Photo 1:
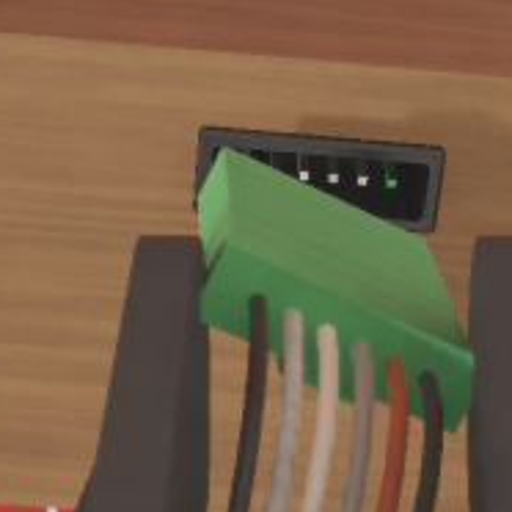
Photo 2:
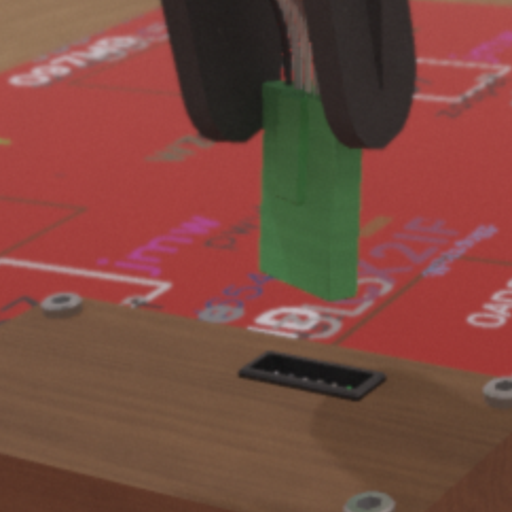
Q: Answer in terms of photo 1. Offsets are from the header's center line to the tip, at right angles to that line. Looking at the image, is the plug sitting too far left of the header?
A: Yes
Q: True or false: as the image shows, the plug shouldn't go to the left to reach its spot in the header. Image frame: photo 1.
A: True
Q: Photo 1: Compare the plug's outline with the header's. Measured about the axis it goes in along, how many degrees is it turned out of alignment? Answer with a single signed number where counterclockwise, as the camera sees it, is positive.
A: -21 degrees
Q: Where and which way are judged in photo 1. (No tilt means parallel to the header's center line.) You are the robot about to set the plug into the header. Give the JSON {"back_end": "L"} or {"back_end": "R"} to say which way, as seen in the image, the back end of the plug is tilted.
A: {"back_end": "R"}
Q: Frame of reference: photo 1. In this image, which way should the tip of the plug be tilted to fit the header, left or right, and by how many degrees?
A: Right, 3 degrees
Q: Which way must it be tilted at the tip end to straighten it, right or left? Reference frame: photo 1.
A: right
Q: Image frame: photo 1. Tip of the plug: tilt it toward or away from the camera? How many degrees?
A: Toward, 8°
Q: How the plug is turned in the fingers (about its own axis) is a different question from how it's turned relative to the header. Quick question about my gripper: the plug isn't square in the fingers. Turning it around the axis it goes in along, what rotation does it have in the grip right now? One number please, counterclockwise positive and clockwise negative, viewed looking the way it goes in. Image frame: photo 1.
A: -27°
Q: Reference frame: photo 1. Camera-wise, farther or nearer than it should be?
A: Nearer
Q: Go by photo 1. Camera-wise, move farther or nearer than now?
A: Farther
